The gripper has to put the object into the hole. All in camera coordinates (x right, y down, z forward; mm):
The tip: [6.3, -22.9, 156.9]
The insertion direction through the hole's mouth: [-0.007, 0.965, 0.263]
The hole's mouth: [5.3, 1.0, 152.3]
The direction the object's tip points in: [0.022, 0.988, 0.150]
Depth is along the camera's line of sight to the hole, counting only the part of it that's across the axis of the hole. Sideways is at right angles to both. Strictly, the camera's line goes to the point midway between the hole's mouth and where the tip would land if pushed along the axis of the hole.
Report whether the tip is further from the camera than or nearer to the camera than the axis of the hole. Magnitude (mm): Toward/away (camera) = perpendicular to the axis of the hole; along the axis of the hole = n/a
further, 11 mm

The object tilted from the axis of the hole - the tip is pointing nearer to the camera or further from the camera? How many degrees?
nearer, 7°

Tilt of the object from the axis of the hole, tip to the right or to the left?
right

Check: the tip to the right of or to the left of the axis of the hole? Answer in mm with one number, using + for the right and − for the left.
0
